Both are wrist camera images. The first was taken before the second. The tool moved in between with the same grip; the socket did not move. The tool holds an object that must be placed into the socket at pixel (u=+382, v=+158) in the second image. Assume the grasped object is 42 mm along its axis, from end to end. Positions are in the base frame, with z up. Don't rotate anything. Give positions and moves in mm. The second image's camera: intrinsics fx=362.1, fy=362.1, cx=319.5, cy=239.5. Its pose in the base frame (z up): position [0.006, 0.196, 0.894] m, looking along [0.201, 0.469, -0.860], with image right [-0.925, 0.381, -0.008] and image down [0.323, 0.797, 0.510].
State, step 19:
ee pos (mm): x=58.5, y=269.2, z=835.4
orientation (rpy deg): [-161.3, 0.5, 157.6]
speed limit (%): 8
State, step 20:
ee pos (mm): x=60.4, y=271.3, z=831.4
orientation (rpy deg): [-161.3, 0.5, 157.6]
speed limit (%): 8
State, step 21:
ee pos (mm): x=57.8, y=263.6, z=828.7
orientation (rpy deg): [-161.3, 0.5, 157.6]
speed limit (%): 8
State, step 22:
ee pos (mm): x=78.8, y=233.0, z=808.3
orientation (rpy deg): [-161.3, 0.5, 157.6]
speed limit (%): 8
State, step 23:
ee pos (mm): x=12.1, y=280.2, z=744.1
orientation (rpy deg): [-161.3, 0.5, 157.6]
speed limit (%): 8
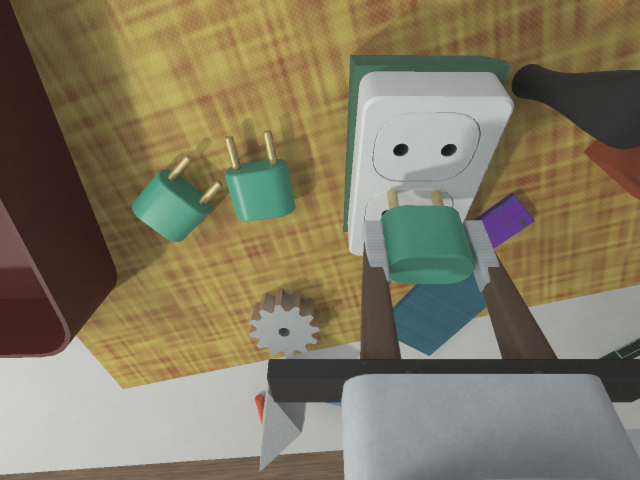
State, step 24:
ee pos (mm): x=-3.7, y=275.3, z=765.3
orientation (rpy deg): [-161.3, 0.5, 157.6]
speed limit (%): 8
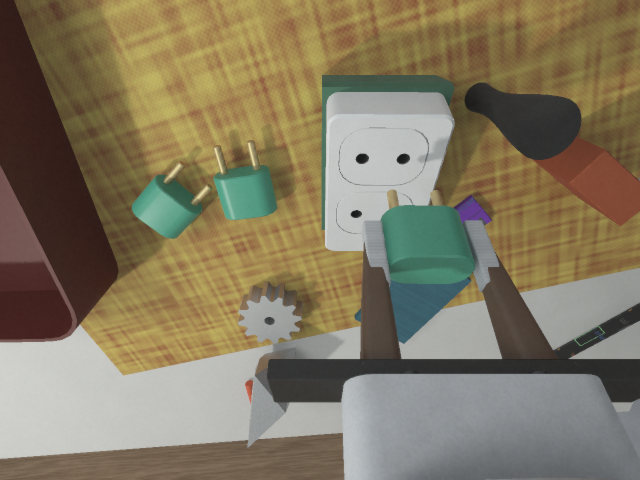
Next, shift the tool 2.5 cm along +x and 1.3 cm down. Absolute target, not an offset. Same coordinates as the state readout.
x=21.3, y=275.3, z=752.3
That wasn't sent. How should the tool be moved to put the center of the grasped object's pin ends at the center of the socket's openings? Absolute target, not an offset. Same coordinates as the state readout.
x=3.7, y=261.2, z=749.9
